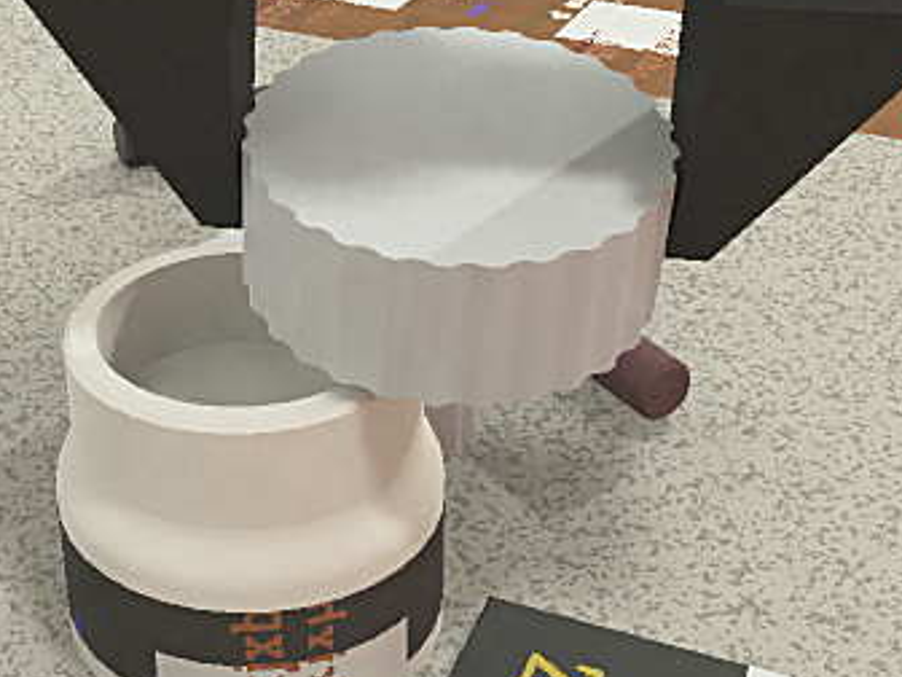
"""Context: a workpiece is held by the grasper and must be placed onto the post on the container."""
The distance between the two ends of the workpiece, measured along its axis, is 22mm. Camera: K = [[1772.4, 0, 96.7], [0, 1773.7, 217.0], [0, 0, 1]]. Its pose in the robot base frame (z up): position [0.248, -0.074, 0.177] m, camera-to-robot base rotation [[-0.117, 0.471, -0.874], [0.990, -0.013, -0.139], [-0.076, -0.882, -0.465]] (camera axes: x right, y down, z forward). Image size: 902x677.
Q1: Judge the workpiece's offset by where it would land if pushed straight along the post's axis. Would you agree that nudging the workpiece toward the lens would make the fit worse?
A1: No
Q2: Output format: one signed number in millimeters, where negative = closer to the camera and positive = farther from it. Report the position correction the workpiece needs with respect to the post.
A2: -5.0
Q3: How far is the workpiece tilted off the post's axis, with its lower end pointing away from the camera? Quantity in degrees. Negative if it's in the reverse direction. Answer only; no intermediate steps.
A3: 9
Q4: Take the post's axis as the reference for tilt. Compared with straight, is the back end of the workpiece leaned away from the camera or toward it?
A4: Toward the camera
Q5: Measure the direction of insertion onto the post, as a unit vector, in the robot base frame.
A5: [0.00, 0.00, -1.00]
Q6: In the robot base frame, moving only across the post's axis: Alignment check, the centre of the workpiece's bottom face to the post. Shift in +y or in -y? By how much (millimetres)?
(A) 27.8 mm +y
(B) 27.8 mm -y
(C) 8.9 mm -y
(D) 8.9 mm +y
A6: B
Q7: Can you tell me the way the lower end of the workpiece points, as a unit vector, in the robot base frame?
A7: [-0.15, -0.04, -0.99]
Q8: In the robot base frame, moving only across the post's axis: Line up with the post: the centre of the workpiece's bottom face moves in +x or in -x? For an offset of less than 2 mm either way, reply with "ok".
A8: +x
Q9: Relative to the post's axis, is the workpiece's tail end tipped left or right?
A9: right
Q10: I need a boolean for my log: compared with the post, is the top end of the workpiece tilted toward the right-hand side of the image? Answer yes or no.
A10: yes
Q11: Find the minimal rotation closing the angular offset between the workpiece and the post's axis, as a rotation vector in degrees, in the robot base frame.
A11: [2, -9, 0]
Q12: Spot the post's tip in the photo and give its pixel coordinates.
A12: [241, 323]
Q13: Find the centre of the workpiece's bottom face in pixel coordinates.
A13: [446, 269]
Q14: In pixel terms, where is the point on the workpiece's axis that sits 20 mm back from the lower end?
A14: [455, 149]
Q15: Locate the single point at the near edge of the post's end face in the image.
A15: [233, 422]
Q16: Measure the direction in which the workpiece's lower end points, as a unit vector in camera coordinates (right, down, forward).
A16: [0.06, 0.80, 0.59]
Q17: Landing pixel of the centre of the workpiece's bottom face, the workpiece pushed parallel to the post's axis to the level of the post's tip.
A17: [445, 303]
